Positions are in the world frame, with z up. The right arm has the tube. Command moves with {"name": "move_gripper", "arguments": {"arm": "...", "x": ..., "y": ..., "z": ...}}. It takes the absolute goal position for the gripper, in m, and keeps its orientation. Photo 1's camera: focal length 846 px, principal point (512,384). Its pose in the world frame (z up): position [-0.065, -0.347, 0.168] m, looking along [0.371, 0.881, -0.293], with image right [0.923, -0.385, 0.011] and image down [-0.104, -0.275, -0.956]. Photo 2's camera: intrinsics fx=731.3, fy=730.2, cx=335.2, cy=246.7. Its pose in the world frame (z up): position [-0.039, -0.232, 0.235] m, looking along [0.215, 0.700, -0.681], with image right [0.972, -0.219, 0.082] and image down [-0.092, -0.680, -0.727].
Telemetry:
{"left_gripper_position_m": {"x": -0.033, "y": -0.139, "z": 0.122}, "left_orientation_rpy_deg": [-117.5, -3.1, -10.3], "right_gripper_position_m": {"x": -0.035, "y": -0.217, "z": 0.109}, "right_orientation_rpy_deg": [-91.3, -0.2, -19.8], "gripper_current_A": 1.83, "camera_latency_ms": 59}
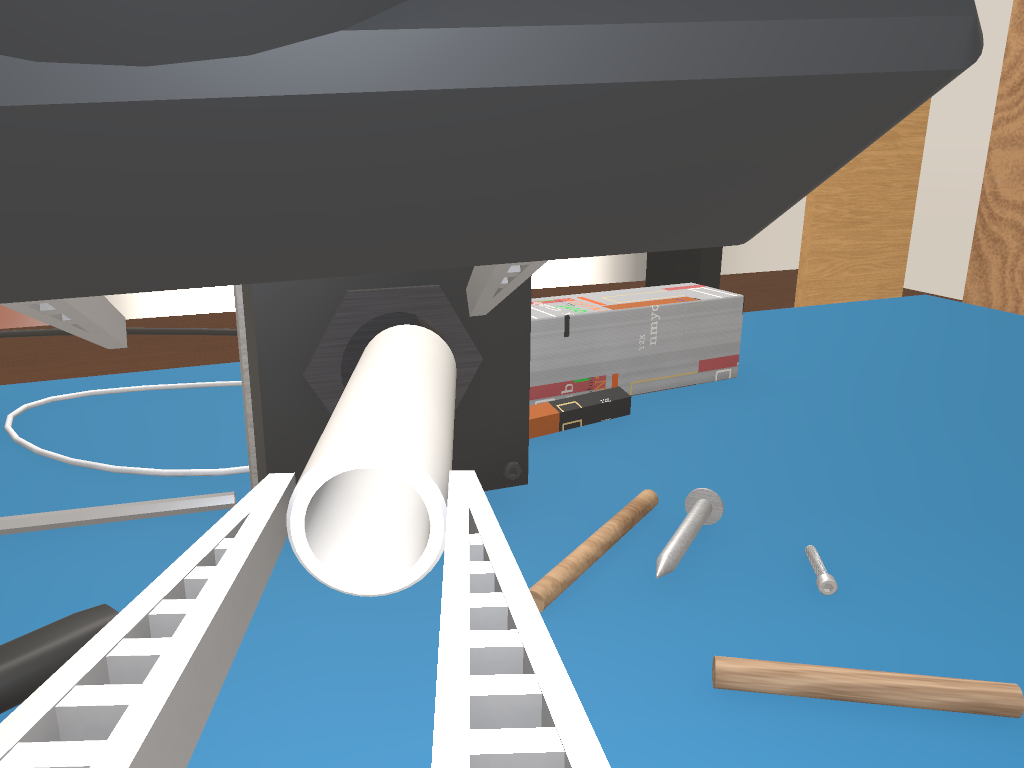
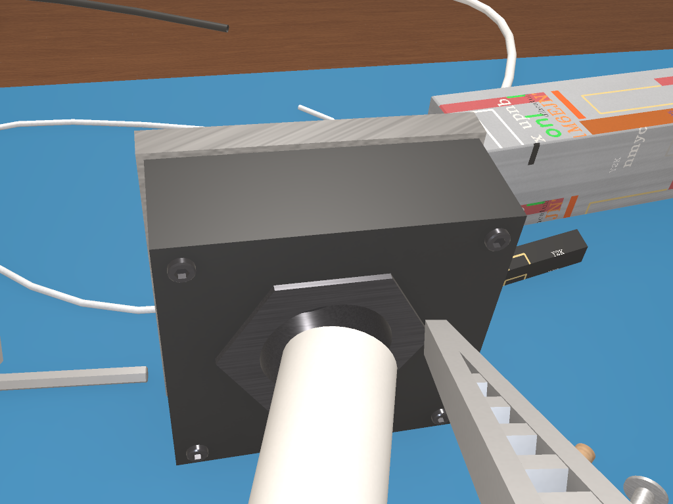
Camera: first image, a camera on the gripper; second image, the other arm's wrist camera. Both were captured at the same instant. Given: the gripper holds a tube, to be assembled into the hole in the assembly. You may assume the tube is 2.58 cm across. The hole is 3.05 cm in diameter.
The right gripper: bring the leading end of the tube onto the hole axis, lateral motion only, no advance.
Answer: {"name": "move_gripper", "arguments": {"arm": "right", "x": -0.037, "y": -0.217, "z": 0.109}}
